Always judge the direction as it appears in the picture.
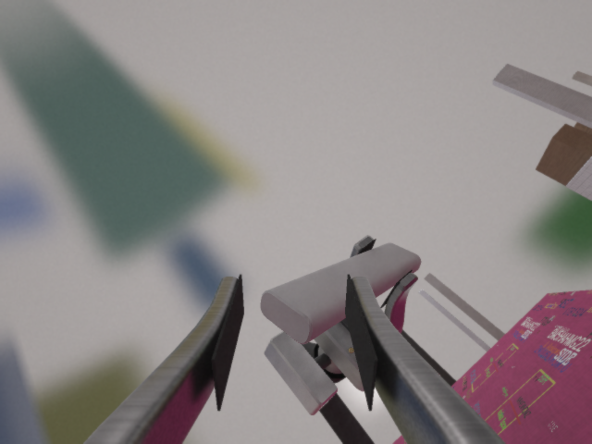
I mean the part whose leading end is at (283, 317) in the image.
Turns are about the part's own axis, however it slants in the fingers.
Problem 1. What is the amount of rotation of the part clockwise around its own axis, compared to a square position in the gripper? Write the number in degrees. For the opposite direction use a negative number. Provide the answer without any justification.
-16
